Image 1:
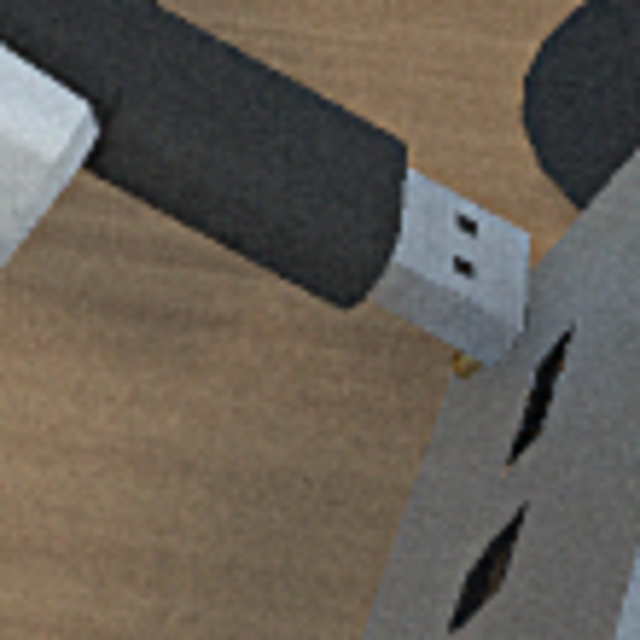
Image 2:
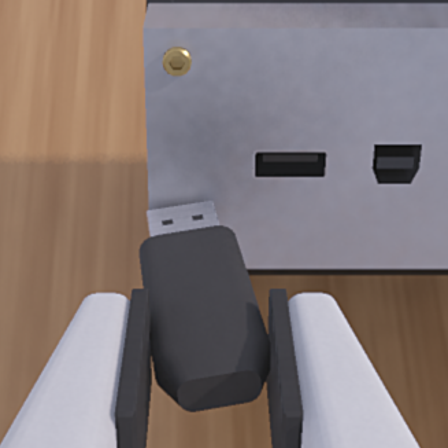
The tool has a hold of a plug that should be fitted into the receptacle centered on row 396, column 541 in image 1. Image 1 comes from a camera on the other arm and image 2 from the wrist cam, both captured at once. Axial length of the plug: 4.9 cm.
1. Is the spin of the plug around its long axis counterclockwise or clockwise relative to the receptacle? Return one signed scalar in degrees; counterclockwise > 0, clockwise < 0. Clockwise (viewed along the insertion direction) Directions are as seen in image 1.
6
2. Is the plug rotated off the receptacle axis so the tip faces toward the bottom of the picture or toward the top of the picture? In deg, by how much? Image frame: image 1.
5° up
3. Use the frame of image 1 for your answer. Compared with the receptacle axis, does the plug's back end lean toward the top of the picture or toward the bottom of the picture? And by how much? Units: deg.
5° down
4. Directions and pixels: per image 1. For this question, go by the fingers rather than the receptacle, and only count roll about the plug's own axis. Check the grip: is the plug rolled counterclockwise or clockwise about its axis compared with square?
Counterclockwise
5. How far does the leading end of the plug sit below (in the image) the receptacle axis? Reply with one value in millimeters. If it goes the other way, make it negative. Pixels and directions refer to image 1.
-5
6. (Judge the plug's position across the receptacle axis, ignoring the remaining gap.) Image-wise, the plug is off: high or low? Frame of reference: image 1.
High
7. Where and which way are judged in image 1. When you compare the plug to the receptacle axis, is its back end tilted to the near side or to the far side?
Near side
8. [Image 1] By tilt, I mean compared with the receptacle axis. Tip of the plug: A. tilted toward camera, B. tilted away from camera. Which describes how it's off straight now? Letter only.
B
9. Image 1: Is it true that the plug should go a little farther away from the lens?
No
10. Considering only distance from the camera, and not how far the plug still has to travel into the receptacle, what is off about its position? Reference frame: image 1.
It is too far from the camera
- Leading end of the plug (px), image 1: (513,301)
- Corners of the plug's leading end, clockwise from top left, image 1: (531,233), (526,330), (494,371), (500,273)
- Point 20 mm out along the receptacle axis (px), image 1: (306,238)
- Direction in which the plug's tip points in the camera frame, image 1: [0.85, 0.50, 0.15]
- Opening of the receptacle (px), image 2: (290,164)
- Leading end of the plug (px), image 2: (180,215)
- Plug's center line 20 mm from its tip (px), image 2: (193,274)
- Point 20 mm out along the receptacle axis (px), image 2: (300,218)
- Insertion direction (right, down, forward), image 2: [0.00, -0.45, 0.89]
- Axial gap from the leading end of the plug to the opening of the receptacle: 1 mm
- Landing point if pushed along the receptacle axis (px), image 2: (180,213)
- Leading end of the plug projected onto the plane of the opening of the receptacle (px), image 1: (523,308)
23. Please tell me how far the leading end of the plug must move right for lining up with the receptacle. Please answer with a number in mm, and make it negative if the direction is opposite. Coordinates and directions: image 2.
20
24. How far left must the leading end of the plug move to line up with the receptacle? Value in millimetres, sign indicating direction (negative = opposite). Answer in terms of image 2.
-20
